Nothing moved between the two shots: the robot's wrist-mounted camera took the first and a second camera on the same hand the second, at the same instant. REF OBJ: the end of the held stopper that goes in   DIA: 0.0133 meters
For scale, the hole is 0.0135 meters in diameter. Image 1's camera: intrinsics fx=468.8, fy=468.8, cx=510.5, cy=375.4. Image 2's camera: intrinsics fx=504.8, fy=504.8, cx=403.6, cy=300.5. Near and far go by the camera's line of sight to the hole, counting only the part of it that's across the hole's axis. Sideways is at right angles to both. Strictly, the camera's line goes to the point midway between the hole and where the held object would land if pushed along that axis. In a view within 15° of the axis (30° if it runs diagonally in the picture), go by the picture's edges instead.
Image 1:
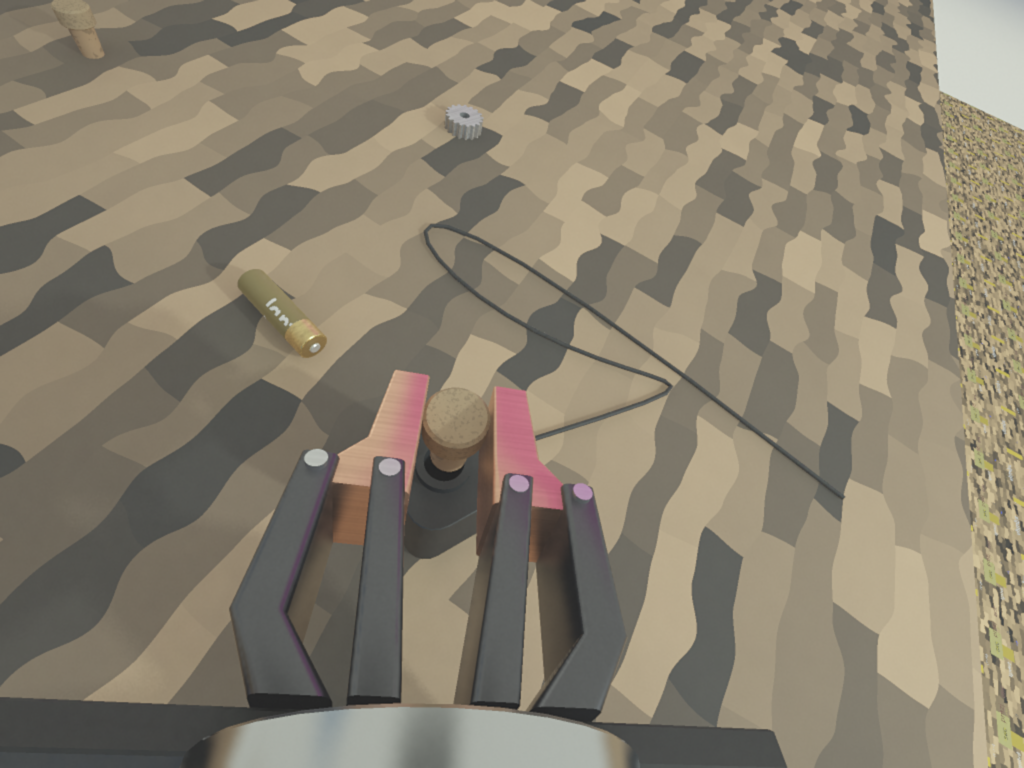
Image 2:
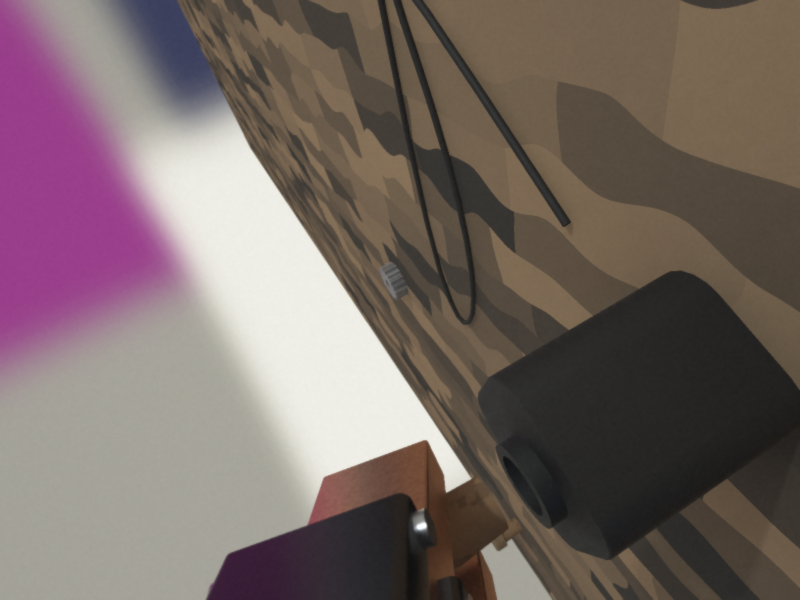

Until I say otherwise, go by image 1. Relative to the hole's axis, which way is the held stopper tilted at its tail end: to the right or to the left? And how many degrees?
left, 1.0 degrees
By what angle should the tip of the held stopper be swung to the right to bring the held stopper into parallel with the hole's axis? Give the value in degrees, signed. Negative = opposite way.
-1.0
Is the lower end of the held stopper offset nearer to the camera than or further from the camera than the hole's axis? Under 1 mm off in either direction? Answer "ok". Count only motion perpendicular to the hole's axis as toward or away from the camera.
ok
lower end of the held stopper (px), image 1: [448, 454]
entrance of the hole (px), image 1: [444, 461]
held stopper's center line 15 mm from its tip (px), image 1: [453, 434]
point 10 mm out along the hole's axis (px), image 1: [447, 449]
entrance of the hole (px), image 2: [521, 485]
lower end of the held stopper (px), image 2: [491, 502]
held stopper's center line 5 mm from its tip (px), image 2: [471, 515]
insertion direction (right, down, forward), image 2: [0.87, -0.47, 0.17]
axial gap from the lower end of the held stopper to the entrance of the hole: 7.3 mm
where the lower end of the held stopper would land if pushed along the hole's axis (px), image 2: [521, 483]
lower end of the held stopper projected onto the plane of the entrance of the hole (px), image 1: [446, 462]
